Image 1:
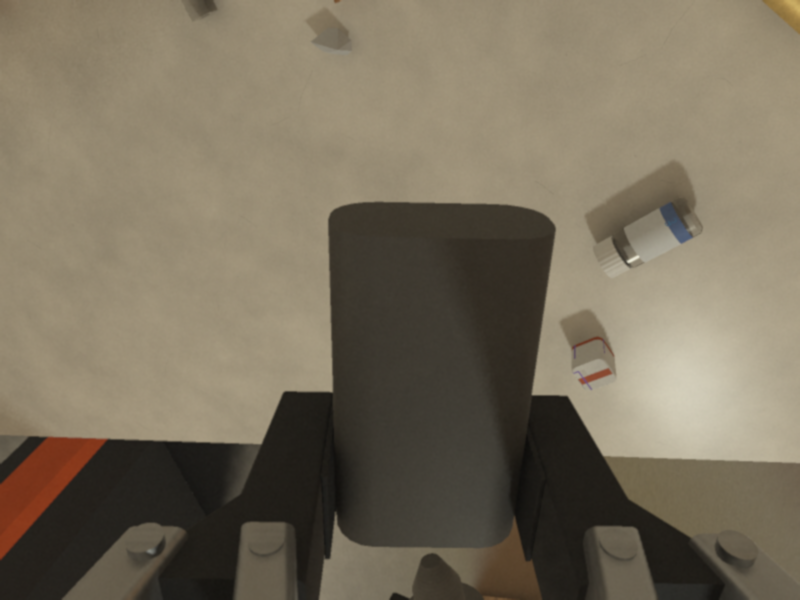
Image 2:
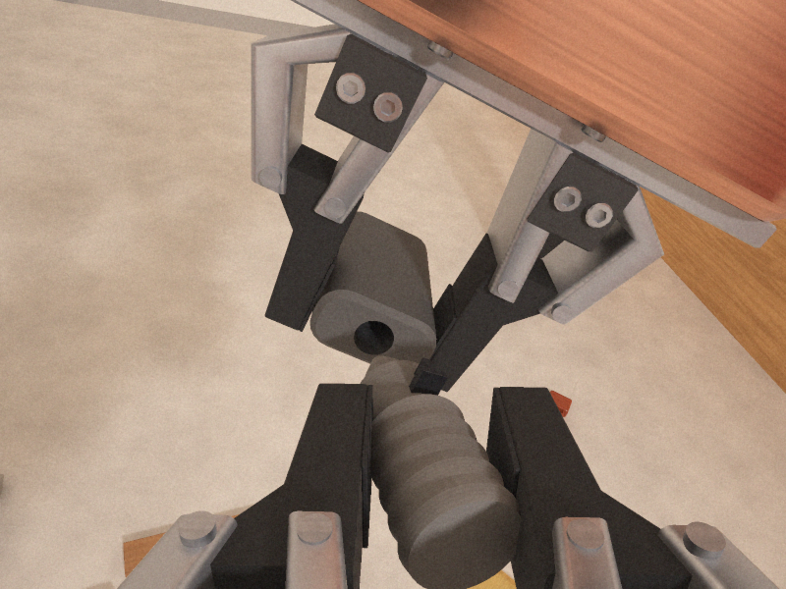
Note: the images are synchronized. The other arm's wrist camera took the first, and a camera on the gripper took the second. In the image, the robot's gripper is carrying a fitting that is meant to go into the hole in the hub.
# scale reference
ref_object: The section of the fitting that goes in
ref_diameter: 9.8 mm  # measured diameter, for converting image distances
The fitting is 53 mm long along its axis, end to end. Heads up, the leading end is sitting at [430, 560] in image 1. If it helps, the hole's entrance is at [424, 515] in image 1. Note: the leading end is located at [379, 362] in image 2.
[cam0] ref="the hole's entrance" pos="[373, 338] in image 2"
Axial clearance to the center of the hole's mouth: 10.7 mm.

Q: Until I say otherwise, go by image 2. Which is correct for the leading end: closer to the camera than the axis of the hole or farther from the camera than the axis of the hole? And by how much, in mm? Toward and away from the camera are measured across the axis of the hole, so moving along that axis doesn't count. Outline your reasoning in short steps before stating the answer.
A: Image 2: leading end at [379, 362], hole at [373, 338]
Image 1: leading end at [430, 560], hole at [424, 515]
Let g be the gap along the axis, d the offset away from image 2's camera, and s the offset to the right in image 2
s ≈ 1.7 mm
In image 2 it looks 5.6 mm out along the axis: 0.54 g + 0.84 d - 0.01 s = 5.6
In image 1 it looks 8.0 mm out along the axis: 0.7 g - 0.68 d + 0.21 s = 8.0
Solving: g = 10.7 mm, d = -0.2 mm
Final answer: Closer, 0.2 mm
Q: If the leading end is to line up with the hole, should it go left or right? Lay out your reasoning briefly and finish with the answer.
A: Leading end at [379, 362], hole at [373, 338]
Gap along the axis ≈ 10.7 mm
Pushed straight in, it lands at [380, 338]
Its miss has a component of 6.9 px right
Scale that way ≈ 4.04 px/mm
Offset = 6.9 / 4.04 = 1.7 mm
Final answer: Left
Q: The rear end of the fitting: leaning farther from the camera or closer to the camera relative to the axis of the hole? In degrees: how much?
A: Closer, 3°
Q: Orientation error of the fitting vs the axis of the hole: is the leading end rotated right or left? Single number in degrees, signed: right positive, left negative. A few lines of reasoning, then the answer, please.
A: Leading end at [379, 362]
50 mm back along its center line: [460, 534]
If it were straight, that would be at [369, 552]
The difference has a component of 90.8 px right
At about 6.53 px/mm, that's 90.8 / 6.53 = 13.9 mm
Its rear end leans asin(13.9 / 50) = 16° that way, so its leading end points left
Final answer: -16
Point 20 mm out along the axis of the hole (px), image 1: [420, 590]
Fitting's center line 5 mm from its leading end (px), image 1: [435, 581]
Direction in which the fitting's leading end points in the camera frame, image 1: [-0.22, -0.94, -0.27]
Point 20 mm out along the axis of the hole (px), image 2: [370, 387]
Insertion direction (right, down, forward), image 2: [0.02, -0.47, 0.88]
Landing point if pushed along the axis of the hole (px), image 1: [433, 519]
